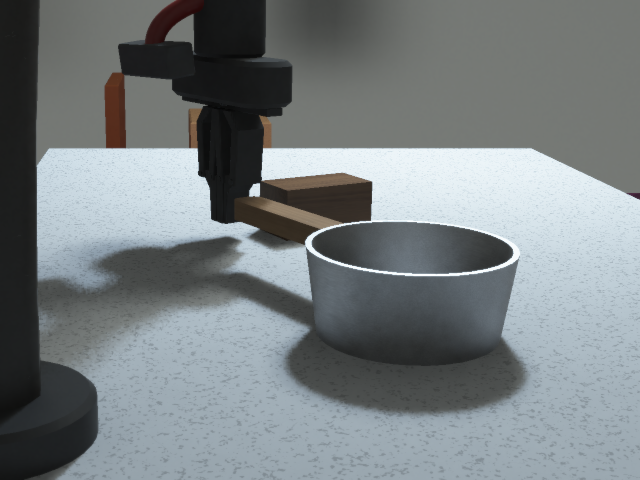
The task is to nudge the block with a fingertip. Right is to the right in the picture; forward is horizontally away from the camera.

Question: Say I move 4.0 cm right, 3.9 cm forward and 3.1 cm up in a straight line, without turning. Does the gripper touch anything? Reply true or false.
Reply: true
